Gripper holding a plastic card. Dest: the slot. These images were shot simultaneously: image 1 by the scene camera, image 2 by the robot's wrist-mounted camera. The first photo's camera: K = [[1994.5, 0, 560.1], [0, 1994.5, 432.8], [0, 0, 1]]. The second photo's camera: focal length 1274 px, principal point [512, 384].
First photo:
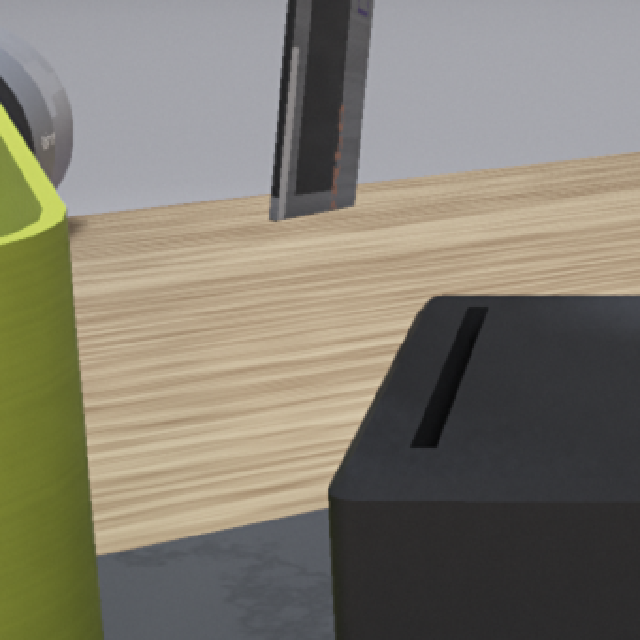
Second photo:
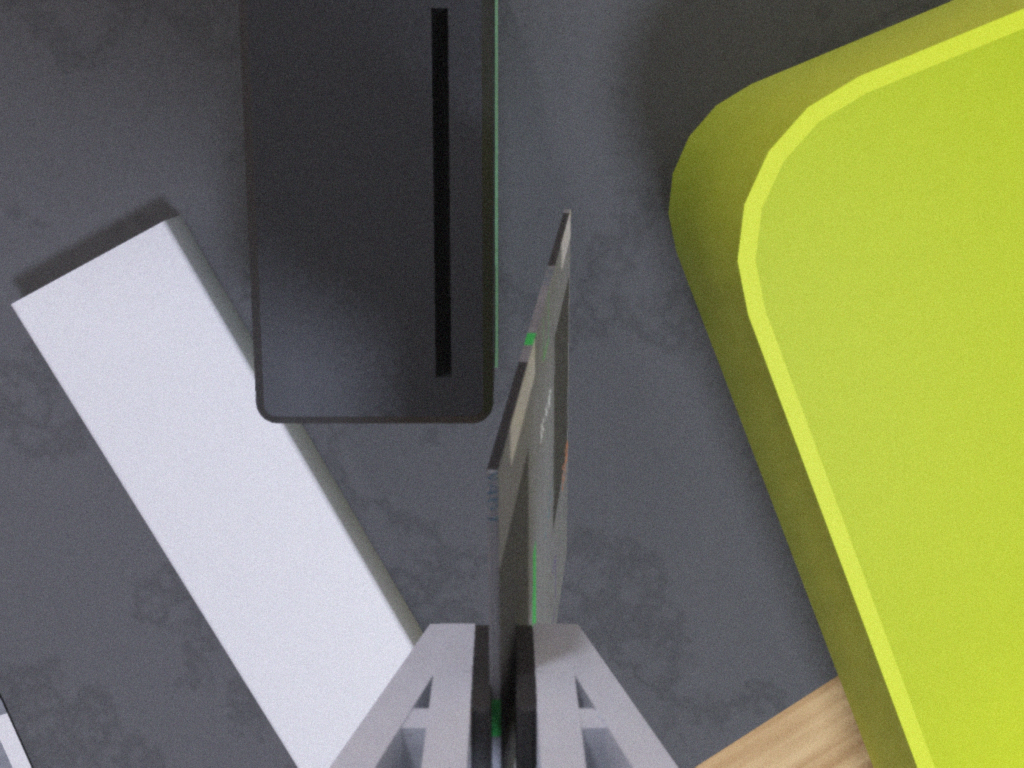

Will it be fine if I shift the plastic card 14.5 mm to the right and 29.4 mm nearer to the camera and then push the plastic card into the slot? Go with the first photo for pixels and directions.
No. Tilt the plastic card's rear end 8 degrees to the left and 8 degrees nearer to the camera, pivoting on its tip. Then make that move, and guide it straight in.
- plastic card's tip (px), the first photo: [316, 213]
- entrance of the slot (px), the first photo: [454, 368]
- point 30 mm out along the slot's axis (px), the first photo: [445, 79]
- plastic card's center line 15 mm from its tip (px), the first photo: [328, 83]
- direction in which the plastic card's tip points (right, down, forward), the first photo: [-0.11, 0.98, 0.15]
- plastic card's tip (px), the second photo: [565, 388]
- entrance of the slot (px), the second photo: [441, 198]
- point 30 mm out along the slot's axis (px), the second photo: [430, 215]
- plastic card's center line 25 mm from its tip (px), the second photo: [552, 458]
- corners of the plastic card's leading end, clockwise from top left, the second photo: [564, 218], [570, 218], [567, 542], [561, 541]
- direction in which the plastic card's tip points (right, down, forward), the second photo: [0.11, -0.36, 0.93]
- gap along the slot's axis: 11.4 mm
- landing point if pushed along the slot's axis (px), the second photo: [562, 372]
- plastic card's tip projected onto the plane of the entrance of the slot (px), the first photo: [321, 308]
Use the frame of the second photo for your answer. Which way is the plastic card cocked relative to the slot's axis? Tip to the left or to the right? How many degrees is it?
7 degrees right
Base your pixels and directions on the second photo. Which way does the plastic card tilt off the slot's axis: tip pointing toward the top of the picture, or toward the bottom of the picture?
up
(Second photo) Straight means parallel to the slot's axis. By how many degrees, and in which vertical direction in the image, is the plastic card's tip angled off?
9° up
